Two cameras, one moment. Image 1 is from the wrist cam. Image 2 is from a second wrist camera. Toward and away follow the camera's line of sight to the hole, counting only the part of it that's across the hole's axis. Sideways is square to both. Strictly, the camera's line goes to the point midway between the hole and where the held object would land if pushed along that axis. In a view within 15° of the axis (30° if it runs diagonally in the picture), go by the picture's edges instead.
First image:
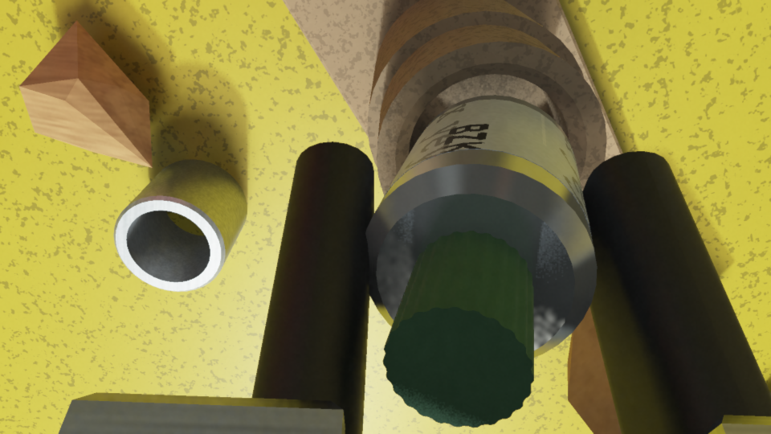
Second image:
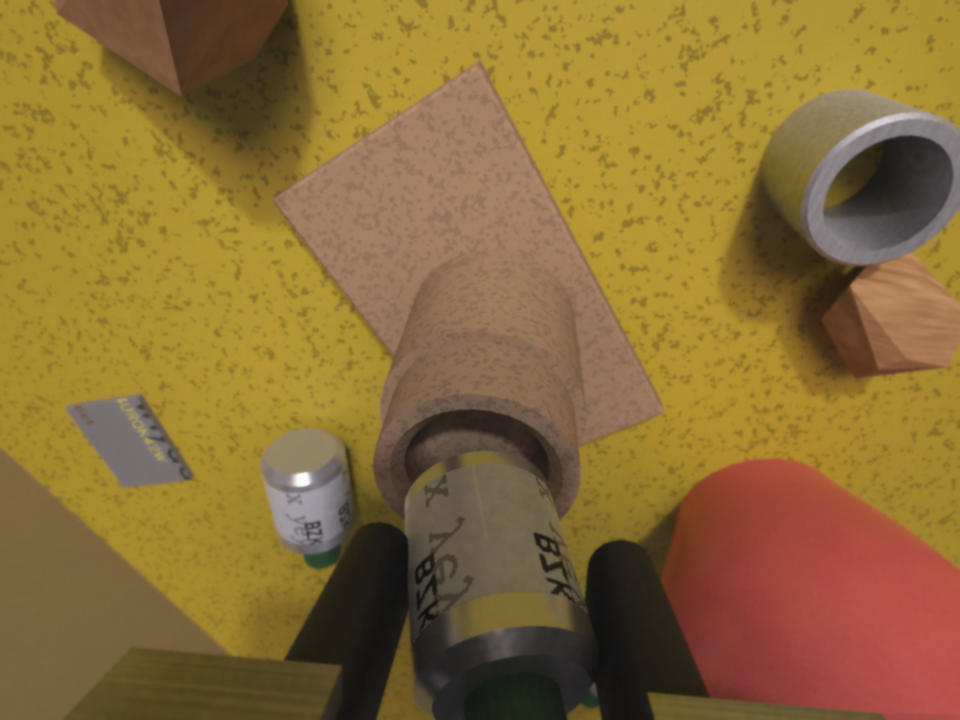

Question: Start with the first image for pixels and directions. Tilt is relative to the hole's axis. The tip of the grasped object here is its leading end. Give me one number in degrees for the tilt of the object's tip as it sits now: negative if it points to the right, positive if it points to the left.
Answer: -10°
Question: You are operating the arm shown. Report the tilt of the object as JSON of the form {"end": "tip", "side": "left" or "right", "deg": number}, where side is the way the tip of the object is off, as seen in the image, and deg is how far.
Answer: {"end": "tip", "side": "right", "deg": 10}
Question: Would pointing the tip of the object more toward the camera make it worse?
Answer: No
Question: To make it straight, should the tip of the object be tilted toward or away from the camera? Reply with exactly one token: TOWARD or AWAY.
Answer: TOWARD
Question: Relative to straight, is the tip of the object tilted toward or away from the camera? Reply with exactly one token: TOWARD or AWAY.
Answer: AWAY
